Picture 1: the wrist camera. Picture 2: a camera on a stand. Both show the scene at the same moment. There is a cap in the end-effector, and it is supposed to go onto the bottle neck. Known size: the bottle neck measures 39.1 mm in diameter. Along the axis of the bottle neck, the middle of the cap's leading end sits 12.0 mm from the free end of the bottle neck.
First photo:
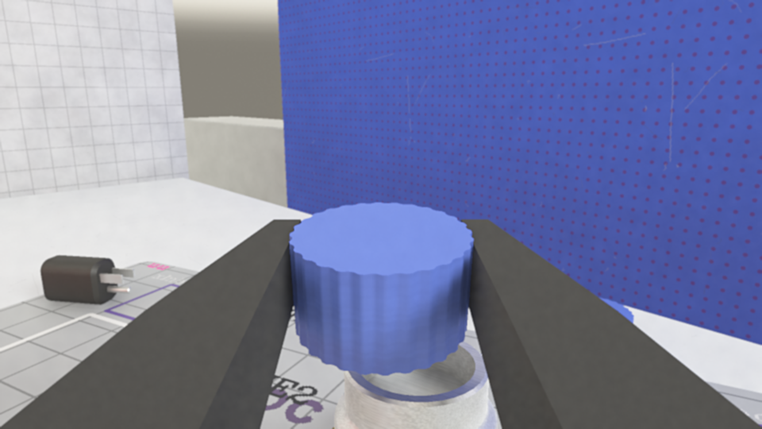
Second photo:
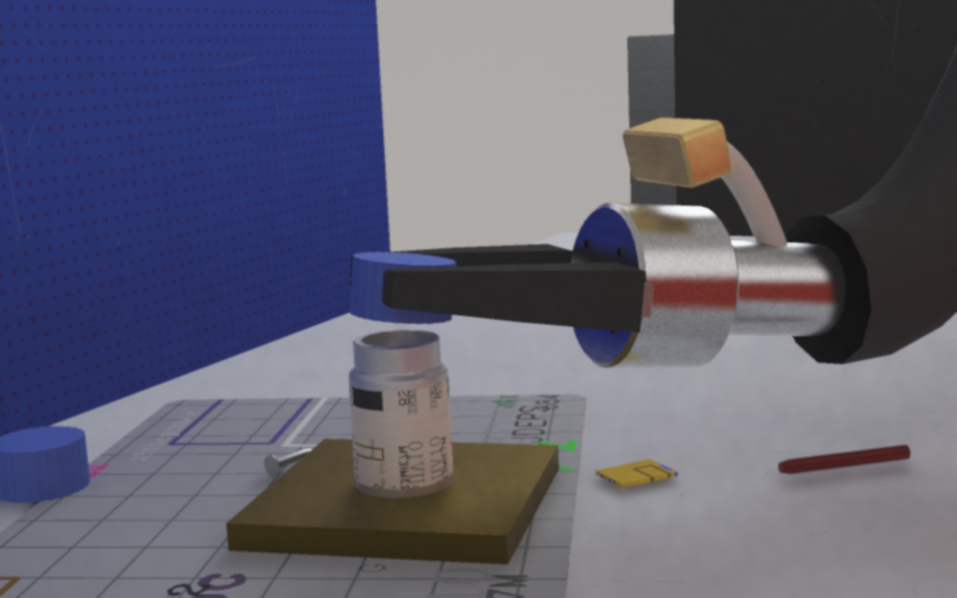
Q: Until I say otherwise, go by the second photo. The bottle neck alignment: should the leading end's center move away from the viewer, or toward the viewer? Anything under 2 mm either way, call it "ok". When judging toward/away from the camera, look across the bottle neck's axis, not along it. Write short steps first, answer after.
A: The second photo: leading end at (400, 315), bottle neck at (396, 338)
The first photo: leading end at (381, 320), bottle neck at (415, 361)
Let g be the gap along the axis, d the offset away from the second photo's camera, and s the offset to the right in the second photo
s ≈ 2.6 mm
In the second photo it looks 9.8 mm out along the axis: 0.98 g + 0.21 d = 9.8
In the first photo it looks -9.4 mm across the axis (right is positive): 0.97 d - 0.22 s = -9.4
Solving: g = 12.0 mm, d = -9.1 mm
Final answer: away
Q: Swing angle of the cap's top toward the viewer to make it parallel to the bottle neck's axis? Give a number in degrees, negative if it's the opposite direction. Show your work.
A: If it were straight, the cap would be seen about 79° from end-on
It's seen about 81° from end-on
Its top leans 81 - 79 = 2° away from the viewer, so its leading end points toward the viewer
Final answer: 2
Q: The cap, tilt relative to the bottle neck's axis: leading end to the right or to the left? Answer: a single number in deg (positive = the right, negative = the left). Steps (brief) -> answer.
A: Leading end at (400, 315)
20 mm back along its center line: (403, 270)
If it were straight, that would be at (398, 270)
The difference has a component of 5.4 px to the right
At about 2.28 px/mm, that's 5.4 / 2.28 = 2.4 mm
Its top leans asin(2.4 / 20) = 7° that way, so its leading end points to the left
Final answer: -7
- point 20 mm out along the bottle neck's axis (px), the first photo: (416, 292)
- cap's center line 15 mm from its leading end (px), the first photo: (381, 270)
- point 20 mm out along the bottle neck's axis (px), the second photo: (393, 294)
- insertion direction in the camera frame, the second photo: [0.04, 0.98, 0.19]
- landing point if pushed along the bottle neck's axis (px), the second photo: (402, 342)
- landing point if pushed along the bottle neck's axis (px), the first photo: (381, 361)
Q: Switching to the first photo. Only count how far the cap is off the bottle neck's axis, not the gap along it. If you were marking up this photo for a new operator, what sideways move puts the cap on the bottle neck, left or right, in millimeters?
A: Right, 9.4 mm
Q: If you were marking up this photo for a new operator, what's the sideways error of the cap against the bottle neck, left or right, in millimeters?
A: Left, 9.4 mm
